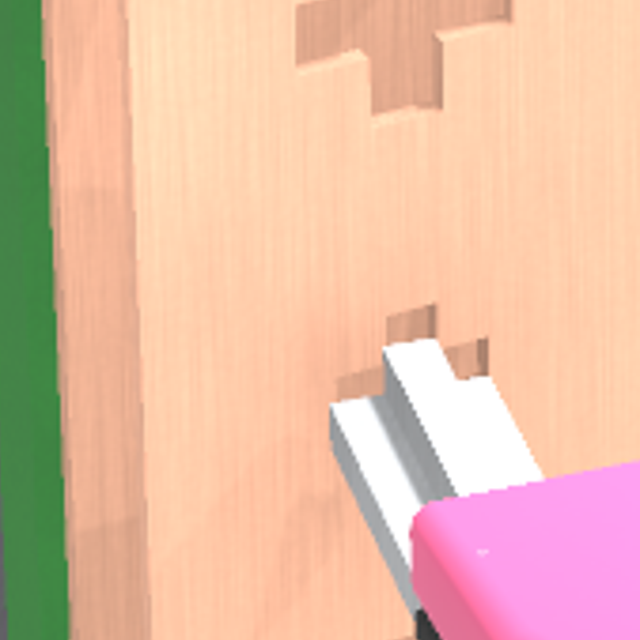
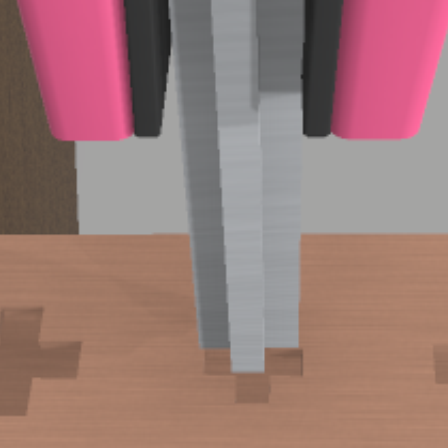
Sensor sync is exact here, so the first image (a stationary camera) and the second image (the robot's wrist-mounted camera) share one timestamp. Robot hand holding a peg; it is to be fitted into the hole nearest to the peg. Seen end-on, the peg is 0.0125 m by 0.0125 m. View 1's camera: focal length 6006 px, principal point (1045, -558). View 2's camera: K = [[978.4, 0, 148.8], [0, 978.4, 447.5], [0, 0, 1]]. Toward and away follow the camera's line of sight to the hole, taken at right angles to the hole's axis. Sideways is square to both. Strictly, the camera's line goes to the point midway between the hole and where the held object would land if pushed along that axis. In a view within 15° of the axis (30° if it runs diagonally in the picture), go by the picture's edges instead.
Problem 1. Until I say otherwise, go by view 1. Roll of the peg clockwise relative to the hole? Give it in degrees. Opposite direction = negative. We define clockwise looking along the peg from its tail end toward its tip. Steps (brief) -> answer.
Across its tip, its midline runs from (336, 420) to (478, 395)
Matched to the hole, that would run from (336, 419) to (478, 395)
So it's rolled about 0°
Final answer: 0

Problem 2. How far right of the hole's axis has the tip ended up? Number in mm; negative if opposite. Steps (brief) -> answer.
Tip at (407, 407), hole at (412, 381)
Gap along the axis ≈ 2.4 mm
Pushed straight in, it lands at (394, 393)
Its miss has a component of 21.4 px left
Scale that way ≈ 13.22 px/mm
Offset = 21.4 / 13.22 = 1.6 mm
Final answer: -1.6

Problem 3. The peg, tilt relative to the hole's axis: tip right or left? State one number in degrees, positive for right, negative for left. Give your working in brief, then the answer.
Tip at (407, 407)
10 mm back along its center line: (443, 477)
If it were straight, that would be at (464, 469)
The difference has a component of 21.3 px left
At about 13.54 px/mm, that's 21.3 / 13.54 = 1.6 mm
Its tail end leans asin(1.6 / 10) = 9° that way, so its tip points right
Final answer: 9
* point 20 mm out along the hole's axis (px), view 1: (527, 505)
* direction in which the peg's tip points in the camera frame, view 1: [-0.35, -0.39, 0.85]
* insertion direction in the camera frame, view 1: [-0.51, -0.34, 0.79]
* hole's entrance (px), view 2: (253, 361)
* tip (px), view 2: (249, 341)
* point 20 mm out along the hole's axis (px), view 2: (254, 258)
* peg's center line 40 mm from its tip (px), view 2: (238, 43)
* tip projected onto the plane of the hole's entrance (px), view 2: (249, 351)
